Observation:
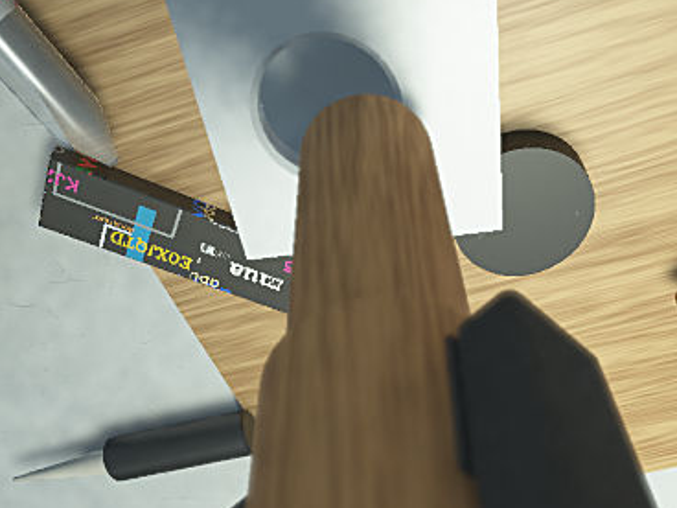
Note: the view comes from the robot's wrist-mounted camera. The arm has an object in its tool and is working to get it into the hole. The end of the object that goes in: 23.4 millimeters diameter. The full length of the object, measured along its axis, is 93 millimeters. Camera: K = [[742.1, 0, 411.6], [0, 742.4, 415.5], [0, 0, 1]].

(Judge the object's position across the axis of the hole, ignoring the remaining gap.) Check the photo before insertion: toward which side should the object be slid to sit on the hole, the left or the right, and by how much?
The left, 7 mm

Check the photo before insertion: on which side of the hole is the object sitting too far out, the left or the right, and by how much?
The right, 7 mm

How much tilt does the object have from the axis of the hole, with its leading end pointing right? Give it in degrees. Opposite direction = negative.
-2

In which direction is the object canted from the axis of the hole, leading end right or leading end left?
left

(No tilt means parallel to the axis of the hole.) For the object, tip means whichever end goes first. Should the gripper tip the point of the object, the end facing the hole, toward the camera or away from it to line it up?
Toward the camera

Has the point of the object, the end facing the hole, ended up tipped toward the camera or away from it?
Away from it

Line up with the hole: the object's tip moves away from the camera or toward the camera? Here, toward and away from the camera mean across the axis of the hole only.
toward
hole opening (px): [327, 113]
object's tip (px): [367, 162]
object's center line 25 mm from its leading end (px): [372, 236]
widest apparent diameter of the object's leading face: 134 px
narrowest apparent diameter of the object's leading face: 128 px
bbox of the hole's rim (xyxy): [257, 39, 397, 178]

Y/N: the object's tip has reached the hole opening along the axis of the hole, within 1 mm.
no
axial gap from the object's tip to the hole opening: 0.006 m
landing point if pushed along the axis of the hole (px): [367, 146]
